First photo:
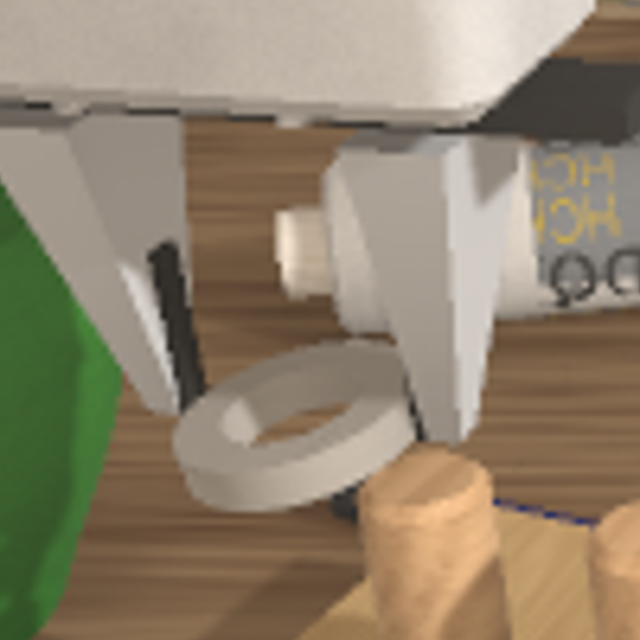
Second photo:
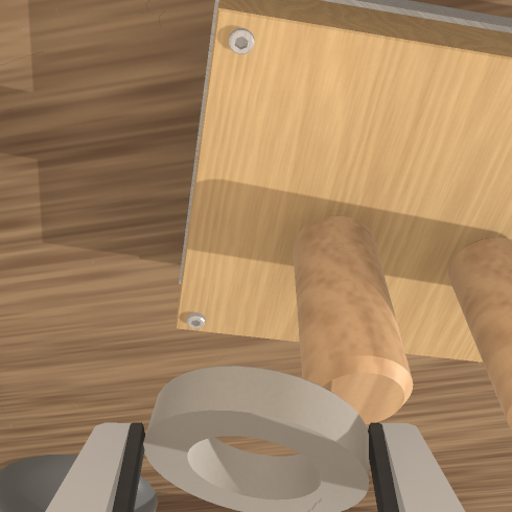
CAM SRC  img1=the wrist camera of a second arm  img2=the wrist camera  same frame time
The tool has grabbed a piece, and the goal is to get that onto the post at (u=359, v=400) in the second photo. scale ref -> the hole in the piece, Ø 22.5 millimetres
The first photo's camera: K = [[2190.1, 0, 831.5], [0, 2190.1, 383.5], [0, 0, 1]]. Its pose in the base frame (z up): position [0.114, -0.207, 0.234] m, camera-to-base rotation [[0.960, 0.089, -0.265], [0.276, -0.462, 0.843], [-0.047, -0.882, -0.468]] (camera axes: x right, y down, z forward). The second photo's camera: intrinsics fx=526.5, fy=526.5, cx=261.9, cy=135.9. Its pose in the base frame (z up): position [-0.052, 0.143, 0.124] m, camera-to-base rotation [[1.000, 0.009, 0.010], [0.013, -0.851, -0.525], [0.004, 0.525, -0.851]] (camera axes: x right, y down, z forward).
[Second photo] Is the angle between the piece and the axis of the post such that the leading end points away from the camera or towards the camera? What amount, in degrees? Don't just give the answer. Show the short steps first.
Leading end at (260, 425)
10 mm back along its center line: (250, 488)
If it were straight, that would be at (260, 487)
The difference has a component of 1.8 px away from the camera
At about 3.16 px/mm, that's 1.8 / 3.16 = 0.6 mm
Its back end leans asin(0.6 / 10) = 3° that way, so its leading end points towards the camera
Answer: Towards, 3°

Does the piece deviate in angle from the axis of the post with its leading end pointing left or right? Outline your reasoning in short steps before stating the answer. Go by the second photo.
Leading end at (260, 425)
10 mm back along its center line: (250, 488)
If it were straight, that would be at (260, 487)
The difference has a component of 9.8 px left
At about 6.2 px/mm, that's 9.8 / 6.2 = 1.6 mm
Its back end leans asin(1.6 / 10) = 9° that way, so its leading end points right
Answer: Right
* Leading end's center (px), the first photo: (308, 443)
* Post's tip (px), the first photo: (422, 478)
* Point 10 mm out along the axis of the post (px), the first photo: (413, 421)
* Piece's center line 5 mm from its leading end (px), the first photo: (298, 415)
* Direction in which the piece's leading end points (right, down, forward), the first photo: [0.21, 0.85, 0.48]
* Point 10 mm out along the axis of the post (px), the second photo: (369, 457)
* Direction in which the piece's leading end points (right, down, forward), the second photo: [0.15, -0.58, 0.80]
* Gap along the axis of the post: 4.4 mm
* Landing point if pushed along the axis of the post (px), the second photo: (260, 401)
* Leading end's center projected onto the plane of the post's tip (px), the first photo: (313, 468)

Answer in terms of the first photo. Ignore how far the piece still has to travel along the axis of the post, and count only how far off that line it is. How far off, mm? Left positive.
15.9 mm

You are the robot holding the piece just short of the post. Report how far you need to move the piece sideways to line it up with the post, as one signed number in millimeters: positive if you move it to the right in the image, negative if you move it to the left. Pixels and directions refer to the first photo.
+15.9 mm

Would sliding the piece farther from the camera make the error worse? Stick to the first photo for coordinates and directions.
Yes
